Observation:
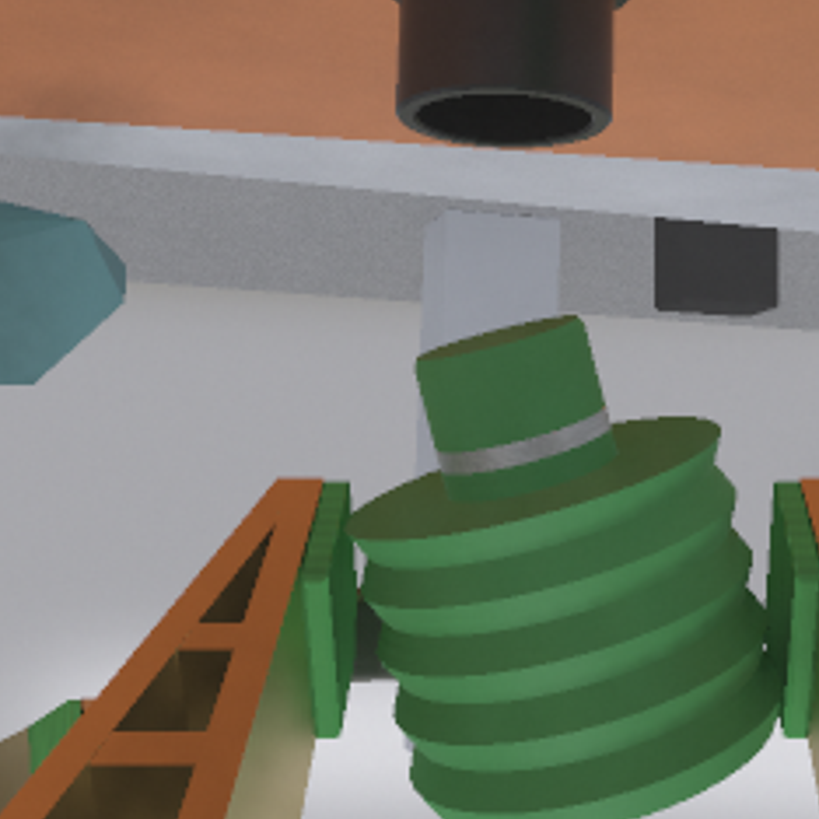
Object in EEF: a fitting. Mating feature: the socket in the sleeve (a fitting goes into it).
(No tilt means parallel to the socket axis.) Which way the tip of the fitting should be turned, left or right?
It should be turned to the right.
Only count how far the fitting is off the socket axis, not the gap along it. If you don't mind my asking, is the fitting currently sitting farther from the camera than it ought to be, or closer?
closer
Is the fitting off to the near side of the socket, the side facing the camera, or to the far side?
near
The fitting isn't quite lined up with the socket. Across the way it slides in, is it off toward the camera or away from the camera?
toward
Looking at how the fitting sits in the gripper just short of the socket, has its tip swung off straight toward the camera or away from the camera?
Its tip has swung 14° toward the camera.
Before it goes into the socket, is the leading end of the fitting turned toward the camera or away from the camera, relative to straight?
toward
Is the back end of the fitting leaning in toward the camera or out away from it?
away
